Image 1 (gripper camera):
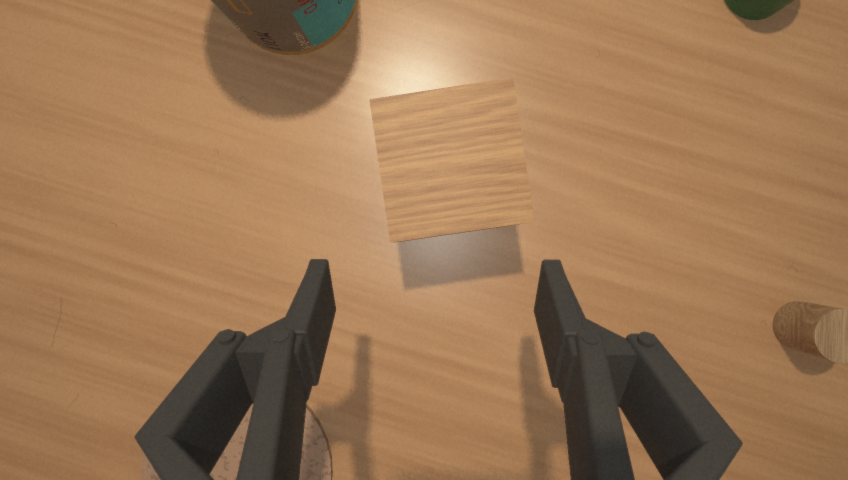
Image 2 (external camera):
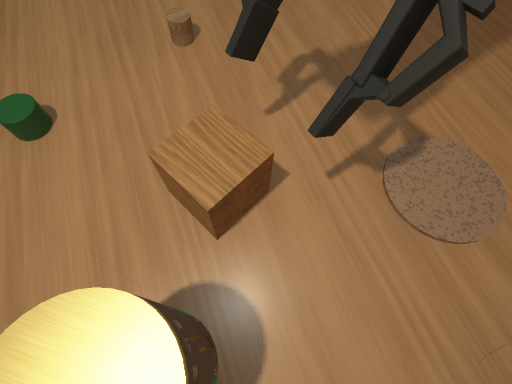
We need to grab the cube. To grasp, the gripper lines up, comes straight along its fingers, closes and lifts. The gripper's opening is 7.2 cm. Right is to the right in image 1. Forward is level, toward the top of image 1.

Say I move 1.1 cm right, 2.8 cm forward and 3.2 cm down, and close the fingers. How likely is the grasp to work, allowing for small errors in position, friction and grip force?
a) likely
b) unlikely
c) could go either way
c

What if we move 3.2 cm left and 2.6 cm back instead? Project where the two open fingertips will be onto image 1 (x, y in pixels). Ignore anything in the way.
[244, 359] and [446, 360]
